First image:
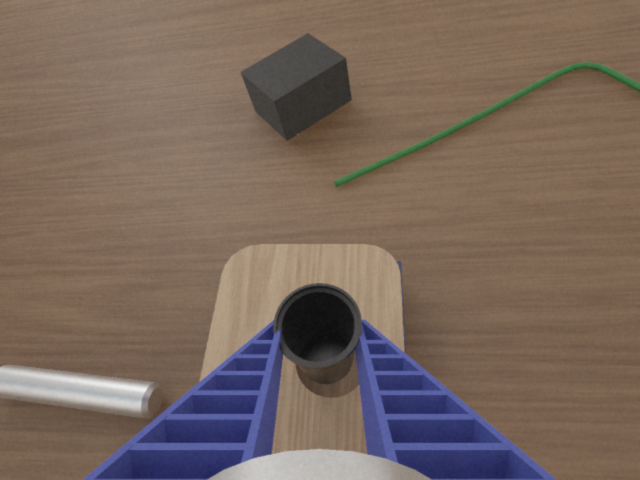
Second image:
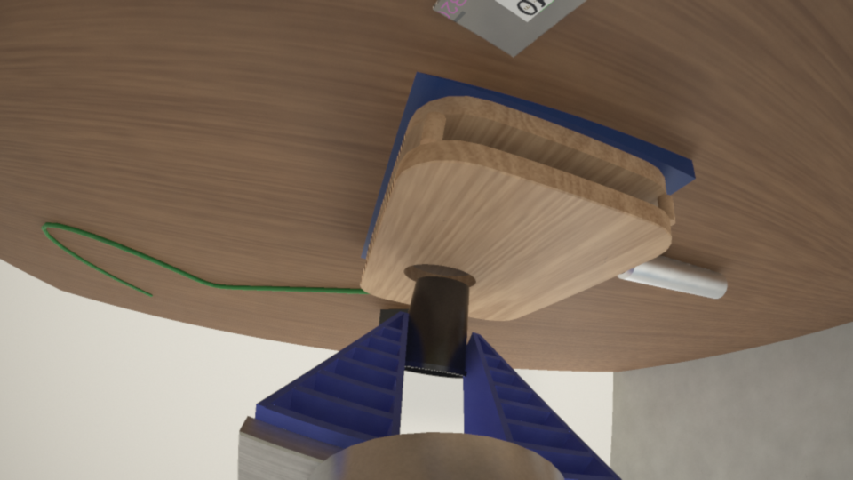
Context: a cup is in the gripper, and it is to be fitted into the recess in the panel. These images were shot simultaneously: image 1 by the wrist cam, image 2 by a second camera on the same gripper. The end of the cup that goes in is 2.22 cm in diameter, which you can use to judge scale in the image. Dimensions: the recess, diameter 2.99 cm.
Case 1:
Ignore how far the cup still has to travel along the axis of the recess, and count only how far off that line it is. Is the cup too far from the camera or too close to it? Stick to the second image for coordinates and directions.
Too far from the camera, by 1 mm.

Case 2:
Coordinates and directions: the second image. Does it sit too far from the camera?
Yes.

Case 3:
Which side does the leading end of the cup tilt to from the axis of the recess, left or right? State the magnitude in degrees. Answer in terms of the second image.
0°
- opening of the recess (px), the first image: (331, 360)
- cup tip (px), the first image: (326, 356)
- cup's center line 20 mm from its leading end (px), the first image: (321, 339)
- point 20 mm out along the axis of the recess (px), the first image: (327, 343)
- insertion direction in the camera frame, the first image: [0.10, 0.55, 0.83]
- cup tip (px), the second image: (442, 285)
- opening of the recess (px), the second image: (439, 277)
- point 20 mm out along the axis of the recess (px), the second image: (432, 325)
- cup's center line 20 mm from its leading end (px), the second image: (435, 333)
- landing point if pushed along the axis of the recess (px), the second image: (443, 278)
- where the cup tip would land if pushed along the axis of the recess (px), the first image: (326, 358)
